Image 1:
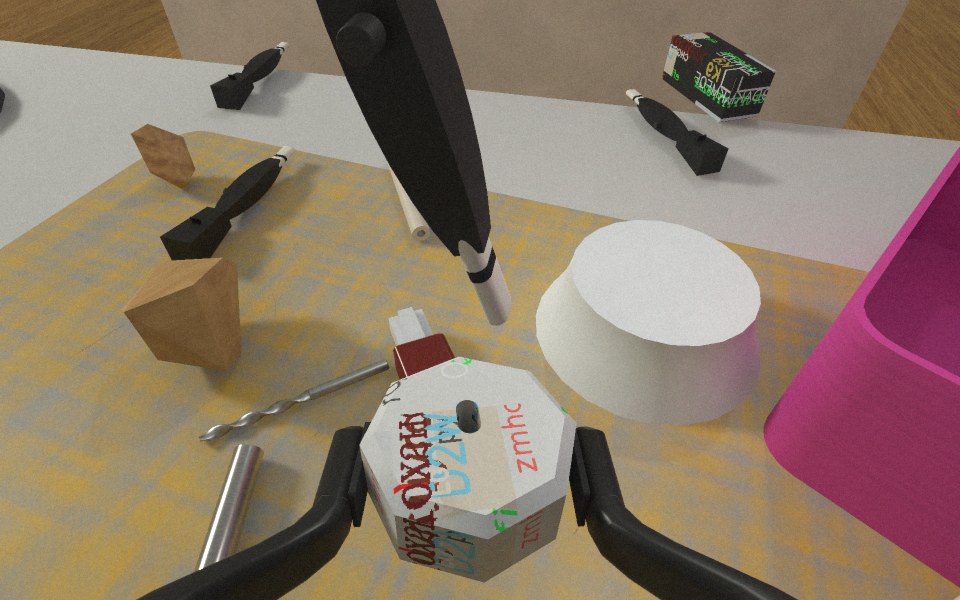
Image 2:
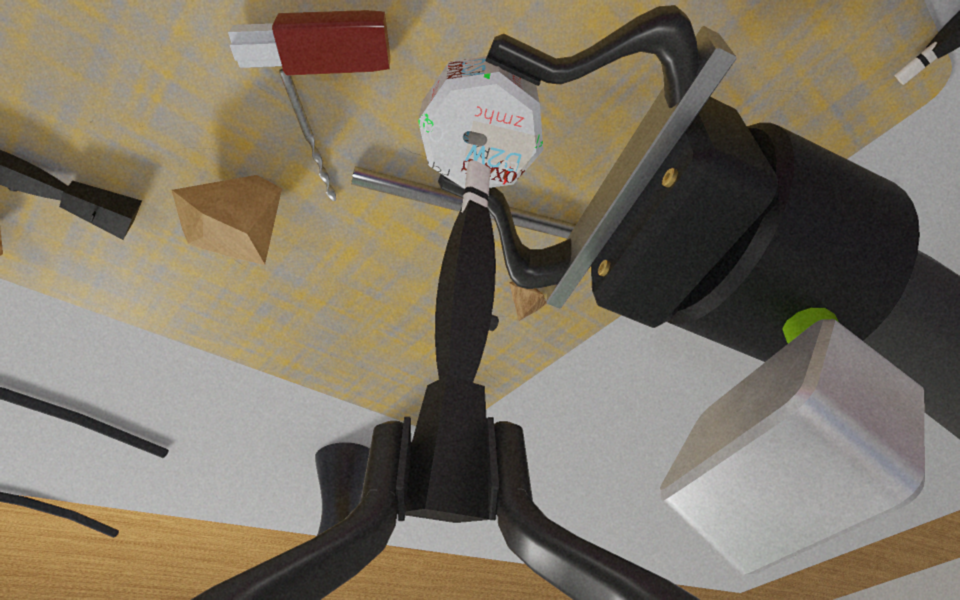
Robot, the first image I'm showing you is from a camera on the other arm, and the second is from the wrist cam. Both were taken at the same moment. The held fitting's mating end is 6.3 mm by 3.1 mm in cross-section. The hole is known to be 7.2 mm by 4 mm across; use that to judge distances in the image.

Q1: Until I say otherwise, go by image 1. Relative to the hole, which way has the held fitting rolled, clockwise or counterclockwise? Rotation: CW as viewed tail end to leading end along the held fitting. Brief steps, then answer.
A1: Across its leading end, its midline runs from (490, 311) to (510, 309)
Matched to the hole, that would run from (490, 313) to (510, 307)
So it's rolled about 20° clockwise
Final answer: Clockwise
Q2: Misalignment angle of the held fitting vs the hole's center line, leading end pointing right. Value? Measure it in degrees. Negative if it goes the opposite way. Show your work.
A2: Leading end at (500, 310)
30 mm back along its center line: (424, 119)
If it were straight, that would be at (515, 102)
The difference has a component of 89.4 px left
At about 9.09 px/mm, that's 89.4 / 9.09 = 9.8 mm
Its tail end leans asin(9.8 / 30) = 19° that way, so its leading end points right
Final answer: 19
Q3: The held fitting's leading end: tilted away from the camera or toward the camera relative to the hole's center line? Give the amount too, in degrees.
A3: Away, 4 deg
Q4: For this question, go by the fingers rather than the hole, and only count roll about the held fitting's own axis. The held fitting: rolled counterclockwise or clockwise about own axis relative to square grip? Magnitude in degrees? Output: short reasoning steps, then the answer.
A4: Across its leading end, its midline runs from (490, 311) to (510, 309)
Square in the fingers, that would run from (490, 315) to (509, 306)
So it's rolled about 30° clockwise
Final answer: Clockwise, 30 deg
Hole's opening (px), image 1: (468, 416)
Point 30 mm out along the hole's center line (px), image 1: (472, 274)
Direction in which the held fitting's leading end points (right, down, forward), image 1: [0.29, 0.71, 0.64]
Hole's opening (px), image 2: (475, 138)
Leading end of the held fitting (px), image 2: (479, 167)
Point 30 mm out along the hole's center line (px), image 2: (473, 194)
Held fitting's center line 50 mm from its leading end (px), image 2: (459, 352)
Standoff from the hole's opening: 23.6 mm
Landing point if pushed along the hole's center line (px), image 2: (479, 125)
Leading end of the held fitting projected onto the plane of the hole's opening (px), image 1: (492, 415)
